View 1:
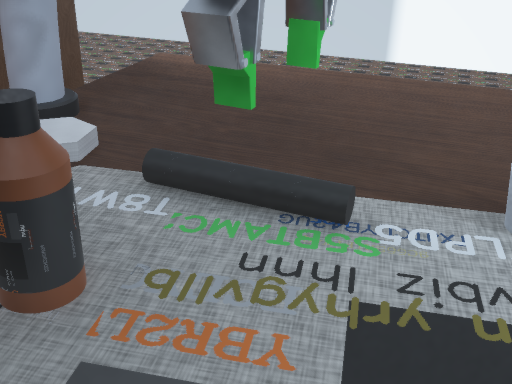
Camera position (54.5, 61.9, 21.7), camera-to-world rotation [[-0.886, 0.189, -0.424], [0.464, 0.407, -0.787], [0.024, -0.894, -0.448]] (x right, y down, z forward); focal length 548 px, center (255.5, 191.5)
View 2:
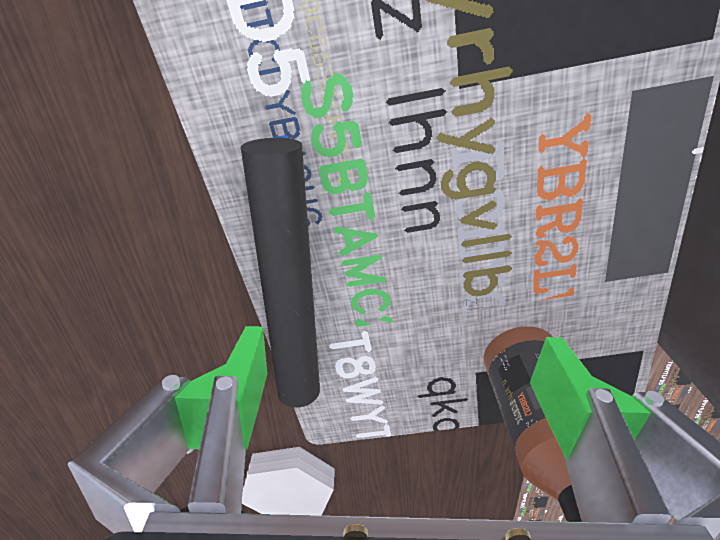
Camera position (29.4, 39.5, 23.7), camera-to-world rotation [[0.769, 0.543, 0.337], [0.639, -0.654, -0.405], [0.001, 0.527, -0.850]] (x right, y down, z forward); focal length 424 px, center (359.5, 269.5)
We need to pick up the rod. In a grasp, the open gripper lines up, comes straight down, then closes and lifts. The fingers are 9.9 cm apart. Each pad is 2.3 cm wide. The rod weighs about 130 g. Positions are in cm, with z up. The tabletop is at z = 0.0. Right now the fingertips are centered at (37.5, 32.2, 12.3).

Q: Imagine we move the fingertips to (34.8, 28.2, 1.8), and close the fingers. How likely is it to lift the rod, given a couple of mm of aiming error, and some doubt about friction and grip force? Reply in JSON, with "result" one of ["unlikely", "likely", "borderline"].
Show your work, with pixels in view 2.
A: Open fingertips: (224, 245) and (392, 251)
Their height above the table: 1.8 cm
Way in: clear.
The fingers overlap it by 1.4 cm from their tips.
Width at the pads: 3.1 cm
Once gripped, the pads press on it about 5° from head-on.
Weight: about 130 g
Center of mass: (287, 290), 3.2 cm horizontally from the middle of where it's gripped
The pads can hold that.
Answer: {"result": "likely"}

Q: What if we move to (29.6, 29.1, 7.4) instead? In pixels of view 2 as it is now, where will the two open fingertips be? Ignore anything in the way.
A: (91, 225) and (325, 235)

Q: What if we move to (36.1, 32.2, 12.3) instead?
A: (231, 332) and (512, 342)
